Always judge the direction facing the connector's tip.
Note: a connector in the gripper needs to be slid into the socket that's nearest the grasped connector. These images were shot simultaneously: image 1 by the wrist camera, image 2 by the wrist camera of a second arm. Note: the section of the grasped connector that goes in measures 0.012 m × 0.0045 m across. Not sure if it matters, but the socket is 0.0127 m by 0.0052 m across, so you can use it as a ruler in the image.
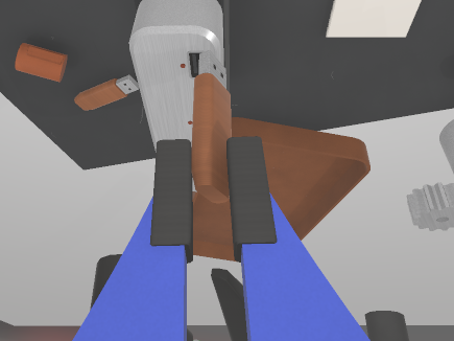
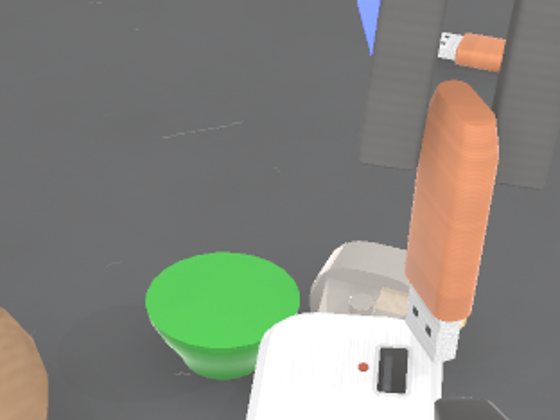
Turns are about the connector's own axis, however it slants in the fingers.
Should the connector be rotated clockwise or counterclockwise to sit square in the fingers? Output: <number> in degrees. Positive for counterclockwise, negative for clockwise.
30
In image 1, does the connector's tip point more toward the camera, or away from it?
Away
